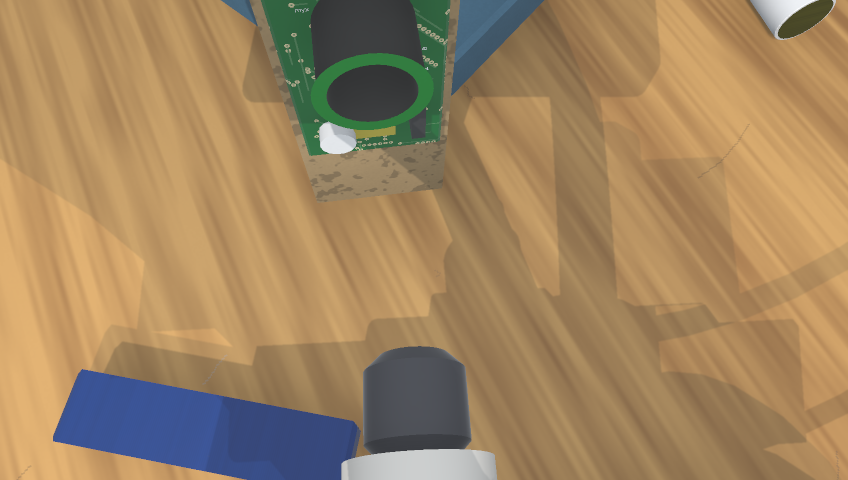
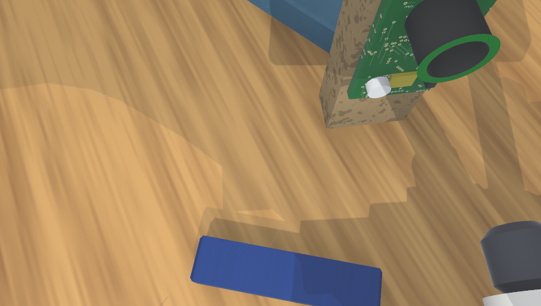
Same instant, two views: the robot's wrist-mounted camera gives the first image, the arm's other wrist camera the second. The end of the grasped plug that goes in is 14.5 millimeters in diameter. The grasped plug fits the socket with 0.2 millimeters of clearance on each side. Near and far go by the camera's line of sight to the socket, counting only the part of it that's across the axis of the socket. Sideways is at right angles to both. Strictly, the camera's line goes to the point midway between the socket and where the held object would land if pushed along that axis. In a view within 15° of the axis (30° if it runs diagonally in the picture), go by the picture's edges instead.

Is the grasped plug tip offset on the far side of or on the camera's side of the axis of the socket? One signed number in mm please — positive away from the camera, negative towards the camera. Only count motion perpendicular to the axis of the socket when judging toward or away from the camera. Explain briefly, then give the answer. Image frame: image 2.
Image 2: tip at [512, 227], socket at [457, 60]
Image 1: tip at [413, 356], socket at [373, 95]
Let g be the gap along the axis, d the offset away from image 2's camera, and s the offset to the right in image 2
s ≈ -2.0 mm
In image 2 it looks 39.2 mm out along the axis: 0.88 g + 0.47 d = 39.2
In image 1 it looks 0.9 mm across the axis (right is positive): 0.56 d + 0.83 s = 0.9
Solving: g = 42.1 mm, d = 4.6 mm
=> 4.6
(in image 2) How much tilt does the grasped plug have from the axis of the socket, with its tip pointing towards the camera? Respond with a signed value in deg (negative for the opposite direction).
-7
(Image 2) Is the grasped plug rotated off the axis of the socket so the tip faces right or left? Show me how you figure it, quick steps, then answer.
Tip at [512, 227]
10 mm back along its center line: [528, 273]
If it were straight, that would be at [530, 273]
The difference has a component of 1.5 px left
At about 5.44 px/mm, that's 1.5 / 5.44 = 0.3 mm
Its tail end leans asin(0.3 / 10) = 2° that way, so its tip points right
=> right
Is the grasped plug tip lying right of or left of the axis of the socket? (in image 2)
left
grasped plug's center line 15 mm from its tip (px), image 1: [418, 468]
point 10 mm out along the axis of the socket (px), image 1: [379, 147]
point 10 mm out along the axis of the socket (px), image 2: [470, 94]
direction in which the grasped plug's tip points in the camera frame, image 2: [-0.05, -0.89, 0.46]
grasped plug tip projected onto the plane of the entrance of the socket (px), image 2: [452, 71]
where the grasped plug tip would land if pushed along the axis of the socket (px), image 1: [380, 111]
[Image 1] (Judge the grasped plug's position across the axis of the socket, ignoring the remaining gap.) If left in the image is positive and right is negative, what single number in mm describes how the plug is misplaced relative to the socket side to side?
-0.9 mm
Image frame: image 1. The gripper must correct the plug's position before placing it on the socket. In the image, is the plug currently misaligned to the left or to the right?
To the right
